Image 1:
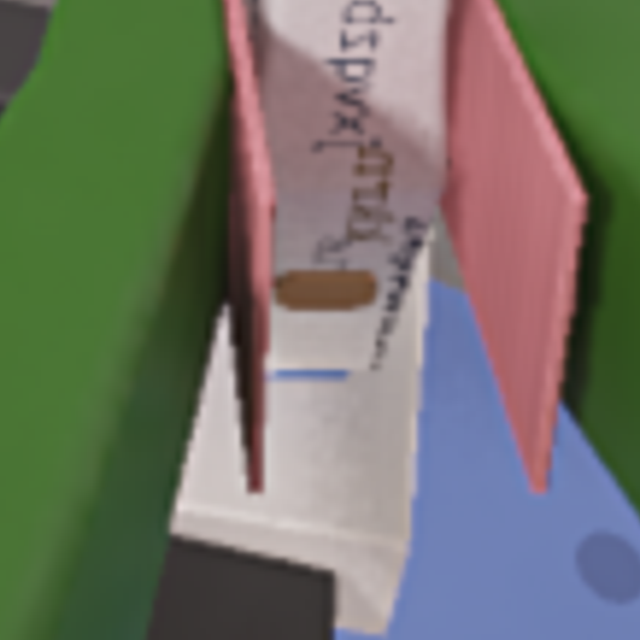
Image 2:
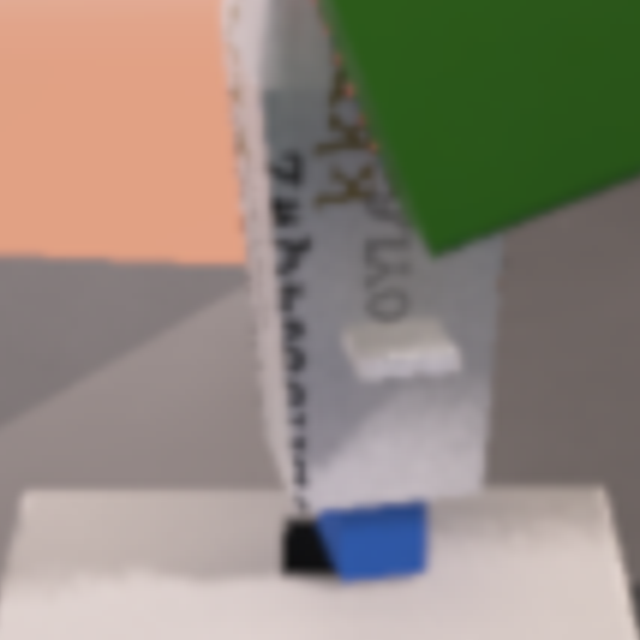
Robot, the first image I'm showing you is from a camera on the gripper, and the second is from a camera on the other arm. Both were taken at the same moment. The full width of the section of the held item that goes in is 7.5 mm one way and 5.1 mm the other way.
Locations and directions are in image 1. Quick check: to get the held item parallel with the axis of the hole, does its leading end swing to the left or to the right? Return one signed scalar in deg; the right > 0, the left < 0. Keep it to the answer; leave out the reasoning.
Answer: -1
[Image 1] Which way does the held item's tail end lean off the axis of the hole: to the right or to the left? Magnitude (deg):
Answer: left, 1 degree
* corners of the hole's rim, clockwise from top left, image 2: [283, 516], [372, 516], [374, 576], [280, 576]
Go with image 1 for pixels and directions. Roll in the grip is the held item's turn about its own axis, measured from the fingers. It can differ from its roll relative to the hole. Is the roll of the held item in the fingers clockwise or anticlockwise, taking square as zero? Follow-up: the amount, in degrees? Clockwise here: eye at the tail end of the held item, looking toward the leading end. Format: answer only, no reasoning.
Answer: 0 degrees
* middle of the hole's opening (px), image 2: [327, 545]
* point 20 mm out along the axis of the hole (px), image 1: [346, 185]
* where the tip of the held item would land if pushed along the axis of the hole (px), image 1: [297, 355]
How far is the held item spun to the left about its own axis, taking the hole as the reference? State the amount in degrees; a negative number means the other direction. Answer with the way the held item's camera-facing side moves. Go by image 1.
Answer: -11
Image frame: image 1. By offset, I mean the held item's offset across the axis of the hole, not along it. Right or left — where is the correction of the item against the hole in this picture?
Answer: Right
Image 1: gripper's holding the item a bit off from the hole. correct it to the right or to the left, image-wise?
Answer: to the right
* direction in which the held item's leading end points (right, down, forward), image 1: [0.00, 0.70, 0.71]
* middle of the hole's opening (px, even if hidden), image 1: [321, 331]
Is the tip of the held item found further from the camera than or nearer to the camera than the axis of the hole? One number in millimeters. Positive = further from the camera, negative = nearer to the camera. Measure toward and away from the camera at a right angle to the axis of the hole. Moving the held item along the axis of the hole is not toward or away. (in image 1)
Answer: -2.6
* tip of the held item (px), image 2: [371, 550]
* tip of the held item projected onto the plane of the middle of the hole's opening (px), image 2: [371, 558]
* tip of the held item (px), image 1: [298, 352]
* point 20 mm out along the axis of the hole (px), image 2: [324, 225]
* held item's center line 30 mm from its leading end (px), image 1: [331, 114]
